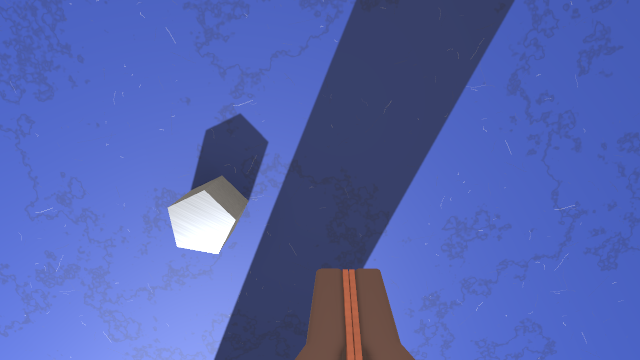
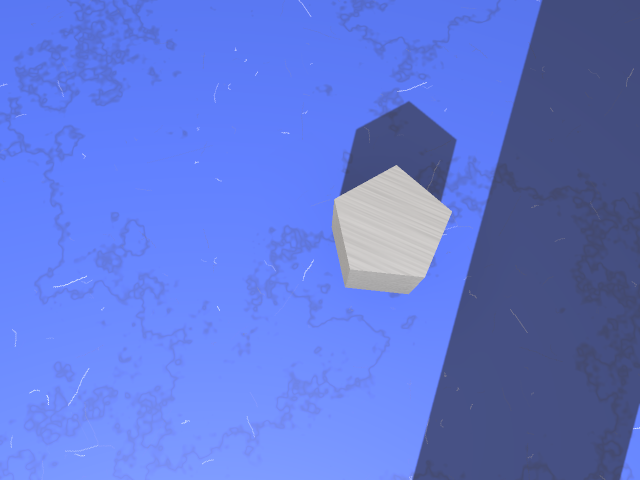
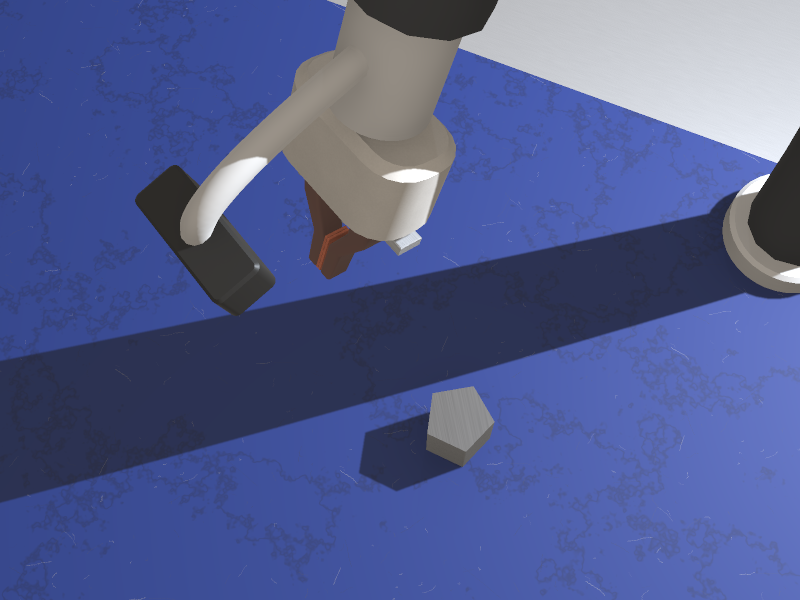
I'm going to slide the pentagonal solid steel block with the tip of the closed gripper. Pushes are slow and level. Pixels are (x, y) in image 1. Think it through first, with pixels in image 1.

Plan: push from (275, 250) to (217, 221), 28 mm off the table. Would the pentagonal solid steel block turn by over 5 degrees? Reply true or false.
Center of mass: (210, 213)
Looking along the push, its line passes 1 mm right of the center of mass.
That leaves almost no lever to turn it.
Answer: false
